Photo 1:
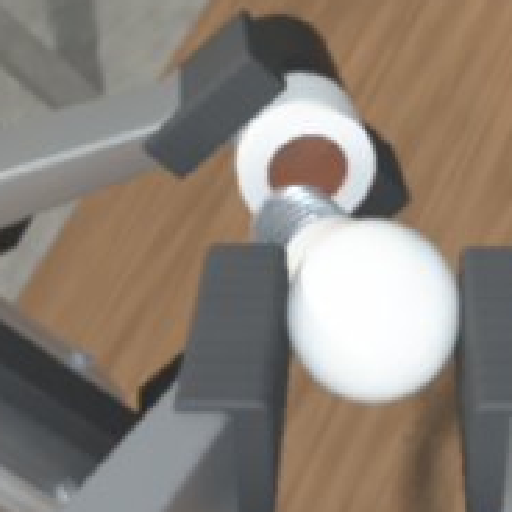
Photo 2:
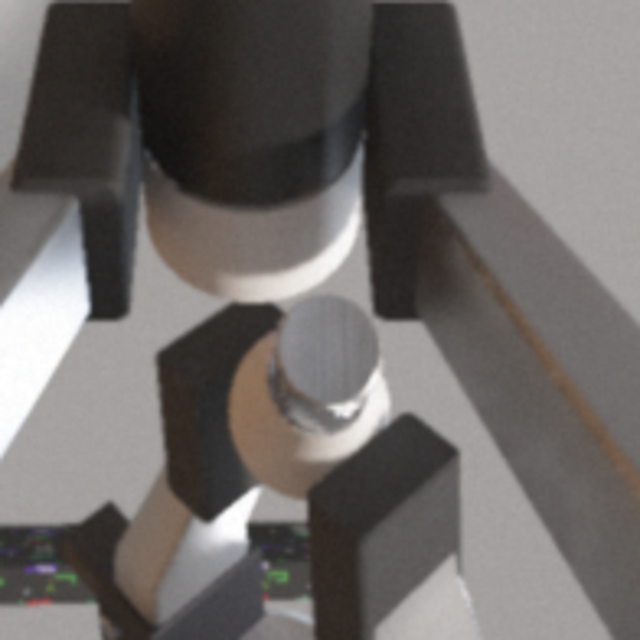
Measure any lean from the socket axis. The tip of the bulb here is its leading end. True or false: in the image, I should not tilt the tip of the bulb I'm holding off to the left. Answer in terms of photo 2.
False
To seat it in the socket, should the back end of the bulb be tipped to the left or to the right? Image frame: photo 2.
right
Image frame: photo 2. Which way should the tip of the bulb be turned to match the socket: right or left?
Left
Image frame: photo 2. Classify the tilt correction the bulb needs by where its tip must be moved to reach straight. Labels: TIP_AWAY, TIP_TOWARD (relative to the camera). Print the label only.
TIP_AWAY
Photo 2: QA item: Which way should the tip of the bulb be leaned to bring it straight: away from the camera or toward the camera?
The tip should be leaned 15° away from the camera.
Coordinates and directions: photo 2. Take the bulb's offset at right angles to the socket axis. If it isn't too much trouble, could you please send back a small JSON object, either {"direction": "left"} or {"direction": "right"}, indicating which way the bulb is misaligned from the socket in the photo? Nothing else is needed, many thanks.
{"direction": "right"}
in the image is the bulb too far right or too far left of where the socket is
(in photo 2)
too far right
